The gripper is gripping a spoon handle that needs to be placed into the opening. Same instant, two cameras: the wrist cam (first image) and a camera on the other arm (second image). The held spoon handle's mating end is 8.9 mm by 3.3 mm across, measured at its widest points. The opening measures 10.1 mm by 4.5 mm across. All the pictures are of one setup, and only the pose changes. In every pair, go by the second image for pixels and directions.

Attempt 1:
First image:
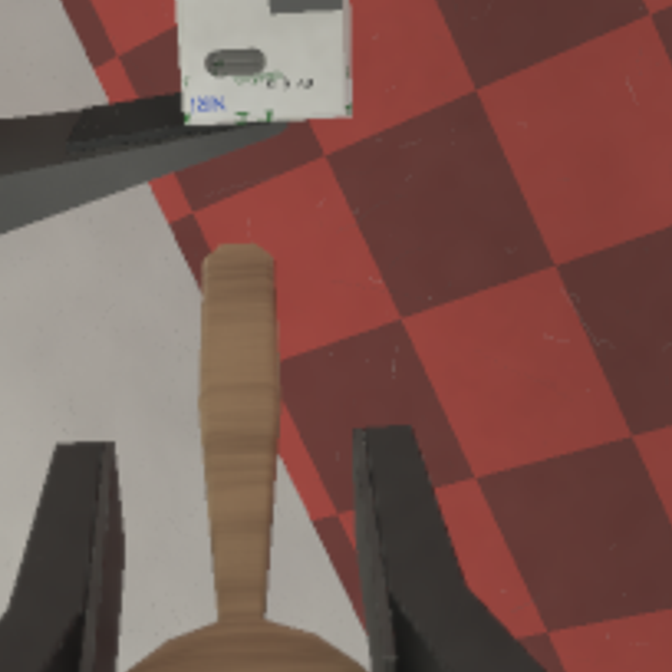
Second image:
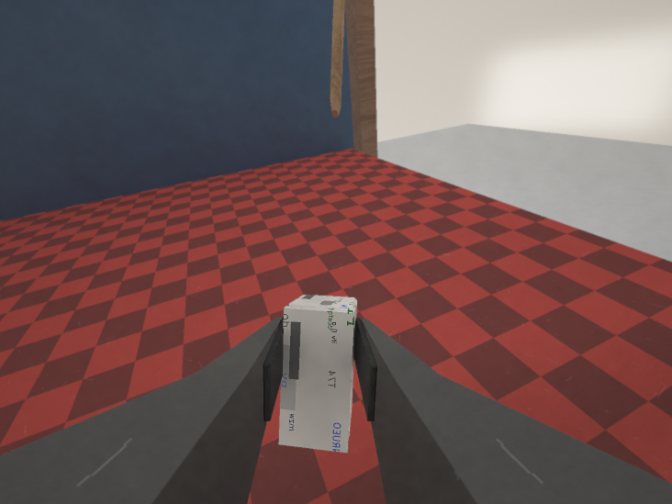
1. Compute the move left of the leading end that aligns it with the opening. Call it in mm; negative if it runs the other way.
0
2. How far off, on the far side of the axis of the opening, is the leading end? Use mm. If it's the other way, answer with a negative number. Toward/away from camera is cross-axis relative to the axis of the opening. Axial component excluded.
0
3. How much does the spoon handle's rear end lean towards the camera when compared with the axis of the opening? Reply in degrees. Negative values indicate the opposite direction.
1
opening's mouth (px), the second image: [326, 302]
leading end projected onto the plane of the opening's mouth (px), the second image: [326, 303]

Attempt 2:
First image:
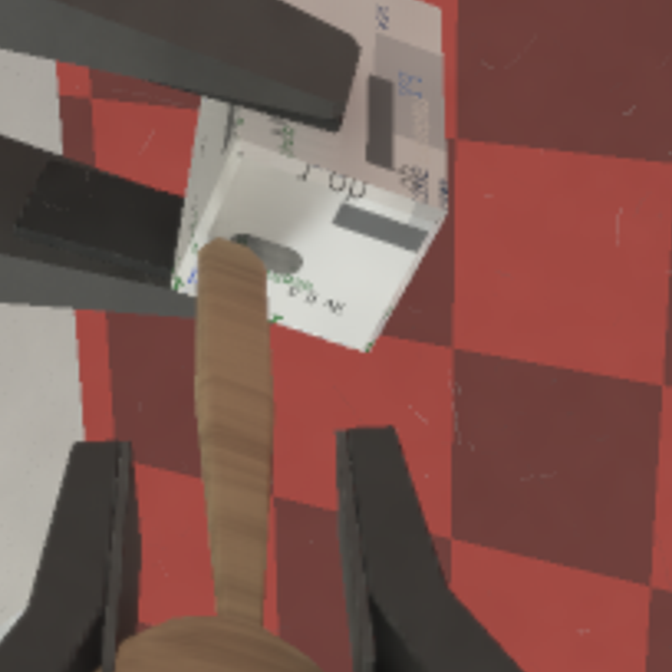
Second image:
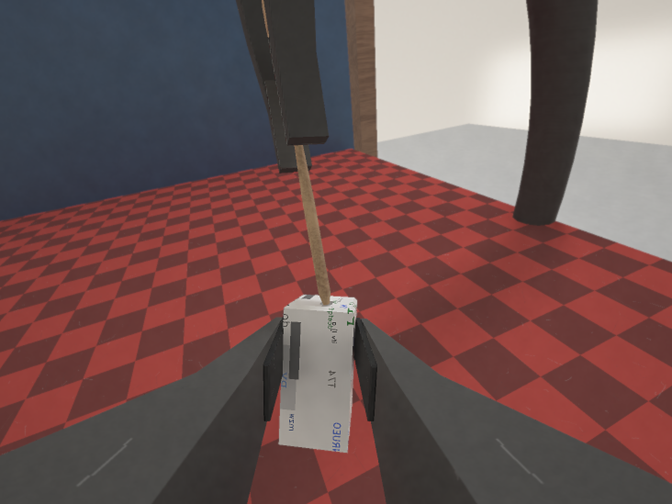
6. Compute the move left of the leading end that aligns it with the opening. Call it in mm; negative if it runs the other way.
0
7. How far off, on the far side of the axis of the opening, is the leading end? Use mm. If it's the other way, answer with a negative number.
-4
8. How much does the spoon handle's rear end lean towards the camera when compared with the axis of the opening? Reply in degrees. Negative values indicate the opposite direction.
-2
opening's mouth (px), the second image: [326, 302]
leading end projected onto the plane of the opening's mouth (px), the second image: [326, 304]
